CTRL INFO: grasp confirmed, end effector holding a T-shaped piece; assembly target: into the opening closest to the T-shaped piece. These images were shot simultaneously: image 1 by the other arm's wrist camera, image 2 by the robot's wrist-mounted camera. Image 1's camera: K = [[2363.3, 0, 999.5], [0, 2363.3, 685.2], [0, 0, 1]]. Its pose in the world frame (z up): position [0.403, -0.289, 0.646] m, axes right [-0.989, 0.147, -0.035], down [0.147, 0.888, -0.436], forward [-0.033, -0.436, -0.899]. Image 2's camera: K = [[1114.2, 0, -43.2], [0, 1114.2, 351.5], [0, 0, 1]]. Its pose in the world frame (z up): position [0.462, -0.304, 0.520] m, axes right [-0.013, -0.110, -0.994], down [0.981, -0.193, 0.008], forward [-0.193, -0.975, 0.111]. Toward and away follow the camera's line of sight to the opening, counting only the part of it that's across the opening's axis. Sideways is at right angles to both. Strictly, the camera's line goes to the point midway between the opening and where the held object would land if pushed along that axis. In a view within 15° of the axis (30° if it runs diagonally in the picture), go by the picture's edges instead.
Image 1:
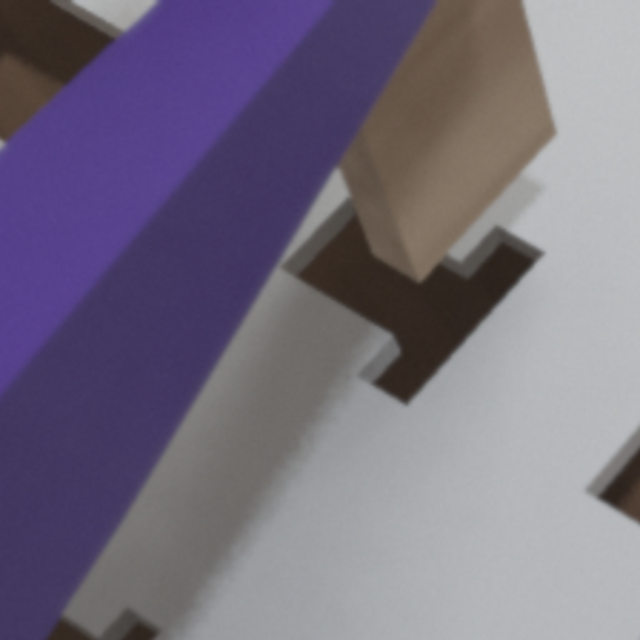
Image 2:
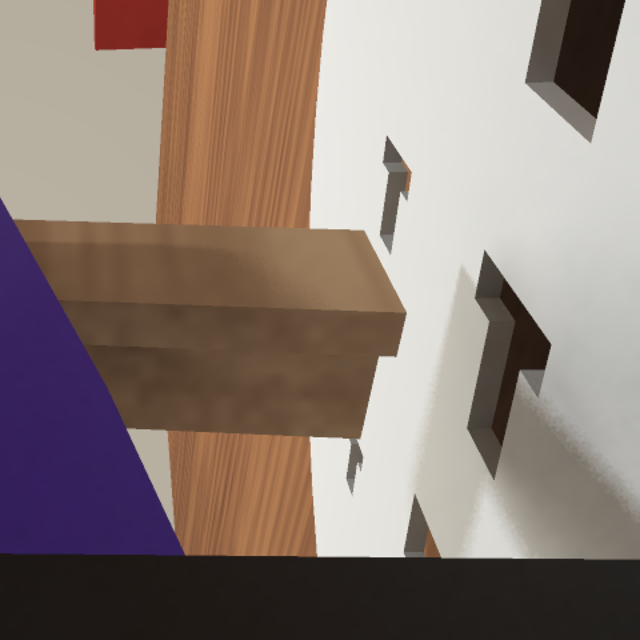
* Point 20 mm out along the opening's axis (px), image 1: [327, 129]
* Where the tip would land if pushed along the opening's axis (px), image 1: [438, 238]
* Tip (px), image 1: [405, 156]
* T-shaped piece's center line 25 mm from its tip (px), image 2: [123, 336]
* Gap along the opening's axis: 11.2 mm
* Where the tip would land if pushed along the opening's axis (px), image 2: [480, 344]

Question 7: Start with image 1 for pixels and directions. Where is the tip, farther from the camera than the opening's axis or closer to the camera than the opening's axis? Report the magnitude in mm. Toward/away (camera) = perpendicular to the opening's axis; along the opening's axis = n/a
Farther, 2.5 mm

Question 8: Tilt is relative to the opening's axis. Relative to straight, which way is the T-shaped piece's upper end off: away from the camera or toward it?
Its upper end is off toward the camera.

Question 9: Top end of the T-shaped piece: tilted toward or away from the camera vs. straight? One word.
toward
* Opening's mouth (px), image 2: [496, 377]

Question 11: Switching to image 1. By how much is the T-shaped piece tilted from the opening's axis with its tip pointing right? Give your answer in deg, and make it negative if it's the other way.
-2

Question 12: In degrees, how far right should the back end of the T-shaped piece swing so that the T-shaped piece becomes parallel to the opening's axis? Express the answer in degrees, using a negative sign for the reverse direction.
-2
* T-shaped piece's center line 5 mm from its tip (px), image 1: [391, 118]
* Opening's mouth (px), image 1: [394, 279]

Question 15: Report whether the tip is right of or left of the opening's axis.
Right

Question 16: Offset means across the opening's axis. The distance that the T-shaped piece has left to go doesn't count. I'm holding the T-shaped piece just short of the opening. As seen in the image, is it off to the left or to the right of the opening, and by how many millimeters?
To the right, 4.9 mm
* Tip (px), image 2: [367, 345]
